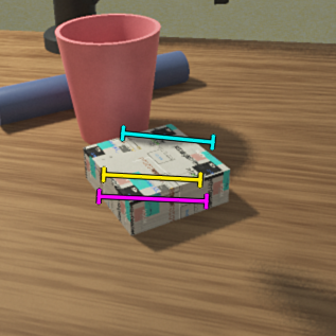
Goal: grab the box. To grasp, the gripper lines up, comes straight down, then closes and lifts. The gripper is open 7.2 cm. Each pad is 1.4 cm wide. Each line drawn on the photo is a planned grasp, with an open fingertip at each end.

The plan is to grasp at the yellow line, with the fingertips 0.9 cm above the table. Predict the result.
A finger hits the box on the way in.
